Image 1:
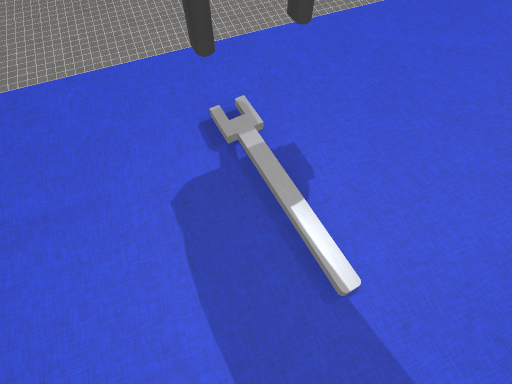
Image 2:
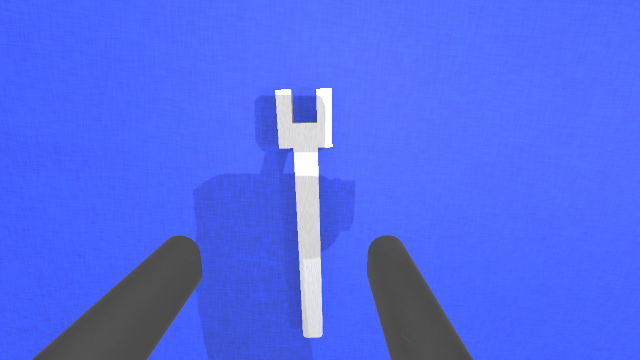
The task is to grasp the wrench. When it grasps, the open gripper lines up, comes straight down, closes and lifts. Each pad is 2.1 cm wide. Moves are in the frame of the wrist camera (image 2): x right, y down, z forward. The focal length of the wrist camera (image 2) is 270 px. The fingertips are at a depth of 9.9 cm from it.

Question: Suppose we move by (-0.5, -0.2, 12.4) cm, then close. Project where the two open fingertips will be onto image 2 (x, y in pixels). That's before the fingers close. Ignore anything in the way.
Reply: (262, 212) and (335, 212)

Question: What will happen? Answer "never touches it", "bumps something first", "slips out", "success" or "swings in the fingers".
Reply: never touches it
